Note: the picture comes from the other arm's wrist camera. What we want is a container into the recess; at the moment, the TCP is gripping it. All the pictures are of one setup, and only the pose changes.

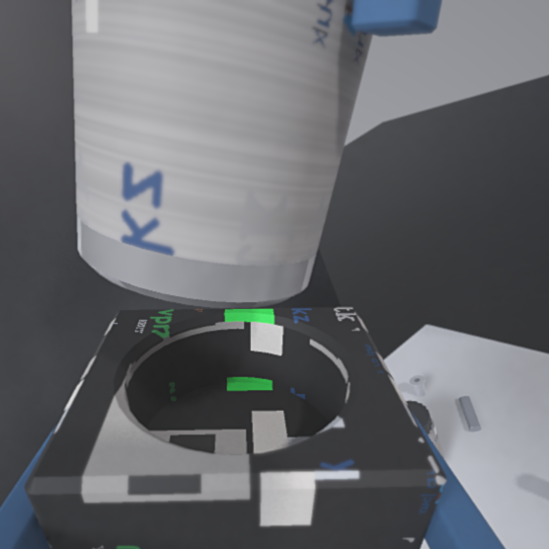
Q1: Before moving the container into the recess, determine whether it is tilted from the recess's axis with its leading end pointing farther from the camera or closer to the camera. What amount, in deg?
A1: 2.7° closer
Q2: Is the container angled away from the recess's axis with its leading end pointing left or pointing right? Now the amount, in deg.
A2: 10.3° left
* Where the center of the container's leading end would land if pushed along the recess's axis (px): (205, 365)

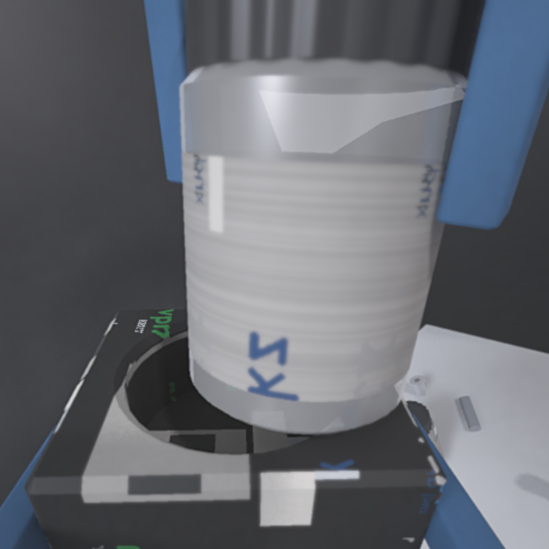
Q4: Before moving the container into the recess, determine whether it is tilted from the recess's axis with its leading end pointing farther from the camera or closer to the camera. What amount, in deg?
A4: 5.2° closer
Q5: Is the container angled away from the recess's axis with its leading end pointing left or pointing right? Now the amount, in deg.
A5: 1.6° left
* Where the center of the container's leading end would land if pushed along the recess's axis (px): (293, 382)

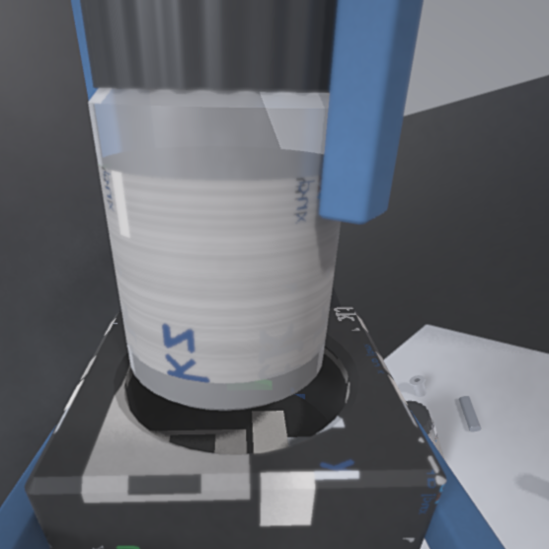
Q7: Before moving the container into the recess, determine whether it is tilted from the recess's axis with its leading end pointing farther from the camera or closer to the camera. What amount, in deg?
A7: 0.5° closer
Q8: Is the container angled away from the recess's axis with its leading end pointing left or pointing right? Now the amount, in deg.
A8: 1.0° left
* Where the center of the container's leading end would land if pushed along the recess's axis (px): (227, 357)

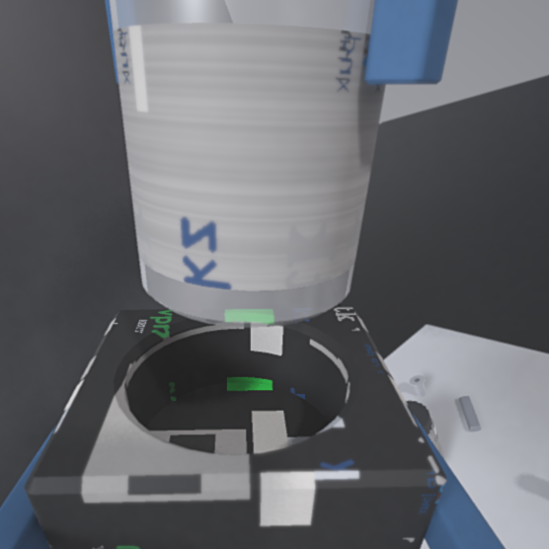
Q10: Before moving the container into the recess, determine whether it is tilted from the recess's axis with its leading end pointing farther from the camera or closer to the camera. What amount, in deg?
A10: 0.2° farther
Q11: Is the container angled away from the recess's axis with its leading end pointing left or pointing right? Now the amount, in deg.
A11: 1.8° left
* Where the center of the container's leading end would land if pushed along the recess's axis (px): (246, 351)

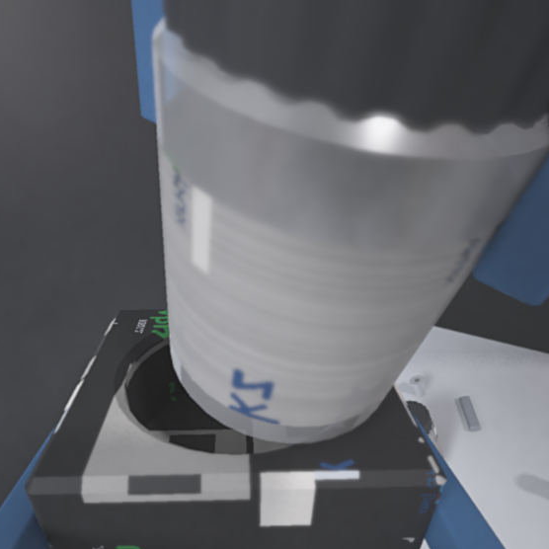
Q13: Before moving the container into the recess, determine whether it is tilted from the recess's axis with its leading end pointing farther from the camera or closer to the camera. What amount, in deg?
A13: 19.0° farther
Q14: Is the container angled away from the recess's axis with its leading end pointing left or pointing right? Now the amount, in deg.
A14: 6.8° left
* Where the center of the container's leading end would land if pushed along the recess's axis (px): (278, 383)

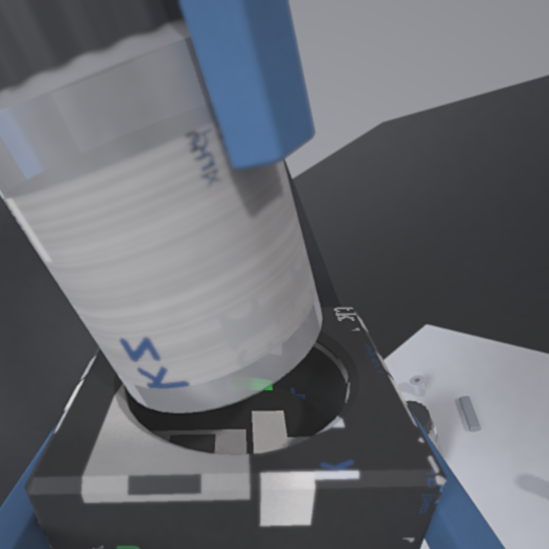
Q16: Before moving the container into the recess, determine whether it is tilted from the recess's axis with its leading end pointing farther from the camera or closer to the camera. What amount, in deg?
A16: 2.6° farther
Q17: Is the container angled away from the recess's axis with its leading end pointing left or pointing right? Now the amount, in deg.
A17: 18.1° right
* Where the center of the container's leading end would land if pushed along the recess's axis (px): (224, 368)

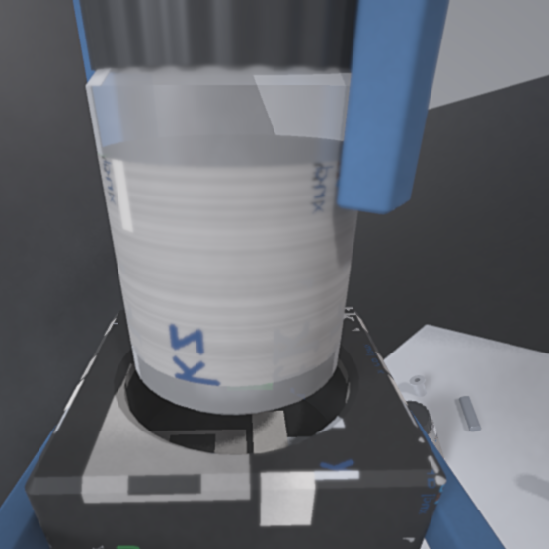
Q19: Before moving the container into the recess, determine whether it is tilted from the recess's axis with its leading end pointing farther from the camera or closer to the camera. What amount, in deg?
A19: 0.0°
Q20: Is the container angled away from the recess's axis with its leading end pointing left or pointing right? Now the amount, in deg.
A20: 0.0°
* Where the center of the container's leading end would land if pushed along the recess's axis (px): (237, 366)

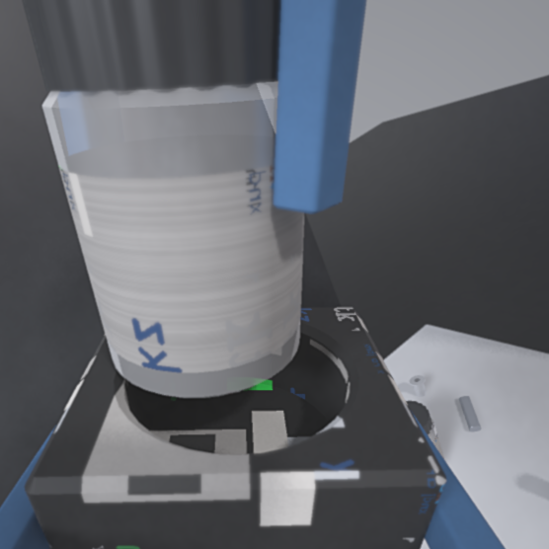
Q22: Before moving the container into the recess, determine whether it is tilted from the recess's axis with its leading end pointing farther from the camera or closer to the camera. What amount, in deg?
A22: 1.9° farther
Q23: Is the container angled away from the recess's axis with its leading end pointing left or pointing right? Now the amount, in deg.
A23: 2.3° right
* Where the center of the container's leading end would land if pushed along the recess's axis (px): (207, 349)
